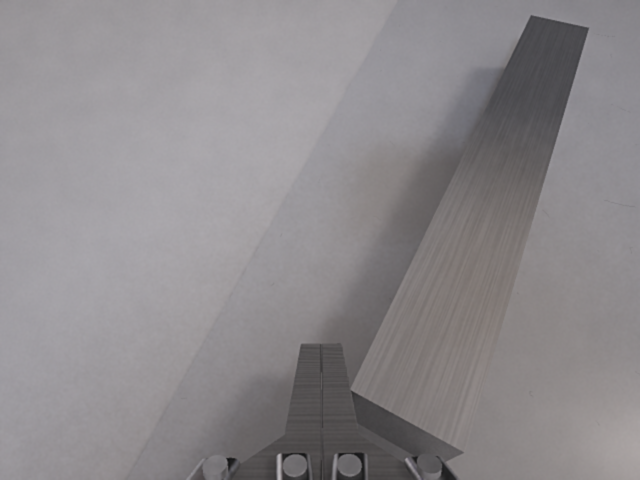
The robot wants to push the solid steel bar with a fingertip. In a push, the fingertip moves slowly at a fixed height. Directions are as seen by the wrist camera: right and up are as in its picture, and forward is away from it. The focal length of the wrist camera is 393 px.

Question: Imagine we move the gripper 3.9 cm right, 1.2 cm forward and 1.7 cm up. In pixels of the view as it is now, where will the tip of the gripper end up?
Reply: (434, 306)

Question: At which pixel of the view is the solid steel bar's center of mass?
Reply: (496, 174)

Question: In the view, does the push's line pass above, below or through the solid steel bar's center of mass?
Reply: Below it

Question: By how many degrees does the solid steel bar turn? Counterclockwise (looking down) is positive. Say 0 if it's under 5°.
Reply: 11

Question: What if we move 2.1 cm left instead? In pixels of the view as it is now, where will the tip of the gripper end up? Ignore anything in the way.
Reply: (251, 367)

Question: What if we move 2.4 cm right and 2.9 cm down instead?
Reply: (399, 459)
